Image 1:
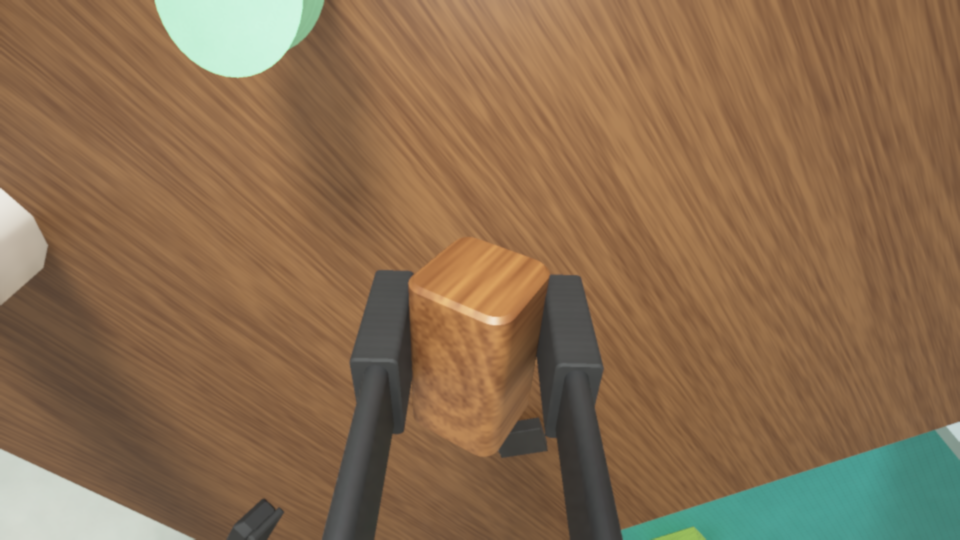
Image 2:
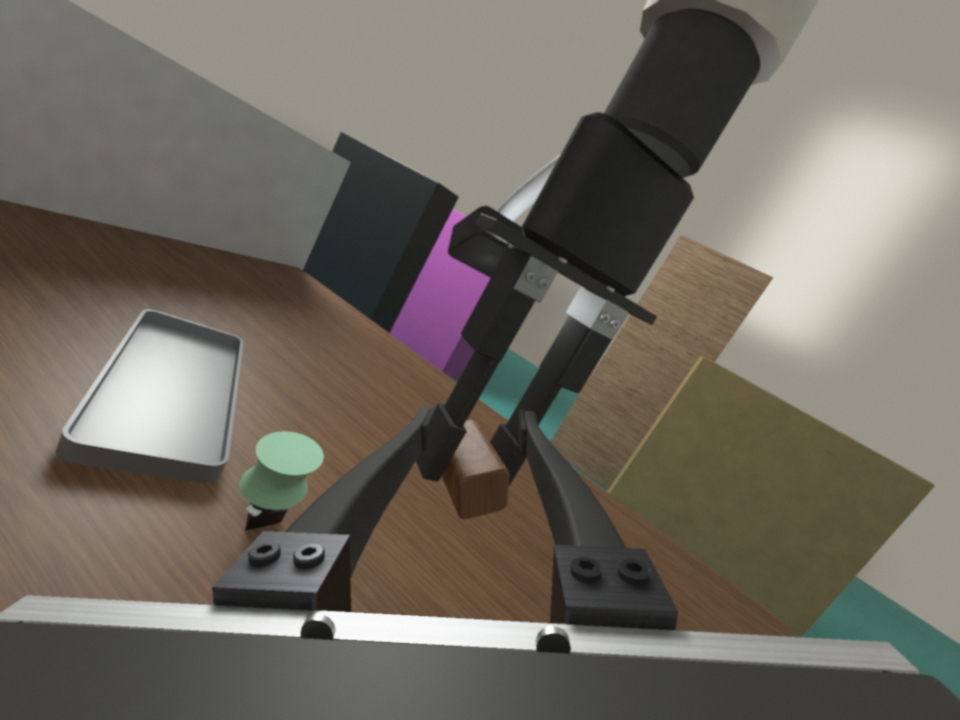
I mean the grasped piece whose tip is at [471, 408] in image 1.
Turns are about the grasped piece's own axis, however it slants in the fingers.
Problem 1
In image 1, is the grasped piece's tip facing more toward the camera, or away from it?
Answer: Away
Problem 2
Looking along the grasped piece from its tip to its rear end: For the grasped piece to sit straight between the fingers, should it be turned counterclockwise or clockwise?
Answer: Clockwise
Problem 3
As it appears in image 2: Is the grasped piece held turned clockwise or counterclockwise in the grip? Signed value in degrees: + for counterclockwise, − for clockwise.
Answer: 29.9
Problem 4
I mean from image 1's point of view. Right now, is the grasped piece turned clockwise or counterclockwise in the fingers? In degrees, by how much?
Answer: Clockwise, 29.9°
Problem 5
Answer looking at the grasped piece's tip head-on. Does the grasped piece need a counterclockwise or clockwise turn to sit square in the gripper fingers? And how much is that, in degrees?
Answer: Clockwise, 29.9°
